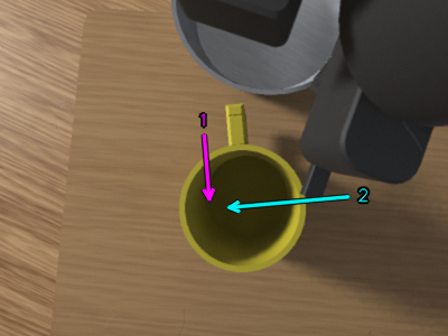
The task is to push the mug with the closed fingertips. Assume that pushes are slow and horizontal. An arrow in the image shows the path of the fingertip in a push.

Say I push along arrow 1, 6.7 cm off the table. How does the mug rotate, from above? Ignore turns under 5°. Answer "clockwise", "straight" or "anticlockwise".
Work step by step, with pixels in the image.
The push goes from (204, 135) to (209, 198).
In the image, it goes mostly down.
The center of mass is at (244, 192).
The push's line passes left of the center of mass.
Pushing down, left of the center of mass, turns it counterclockwise.
Answer: anticlockwise
